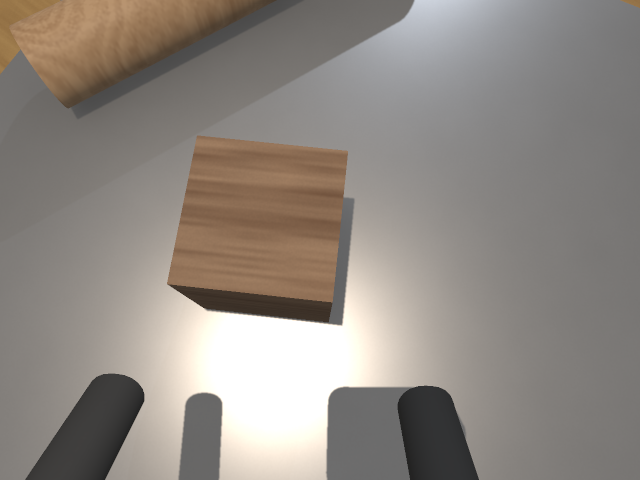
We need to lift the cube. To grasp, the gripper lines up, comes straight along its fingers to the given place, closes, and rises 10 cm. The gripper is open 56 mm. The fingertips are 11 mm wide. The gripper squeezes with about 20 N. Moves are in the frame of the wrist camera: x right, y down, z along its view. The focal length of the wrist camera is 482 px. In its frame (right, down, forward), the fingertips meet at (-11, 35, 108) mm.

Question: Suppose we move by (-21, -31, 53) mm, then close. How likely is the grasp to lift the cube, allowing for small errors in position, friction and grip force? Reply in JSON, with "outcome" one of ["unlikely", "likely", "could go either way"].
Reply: {"outcome": "unlikely"}
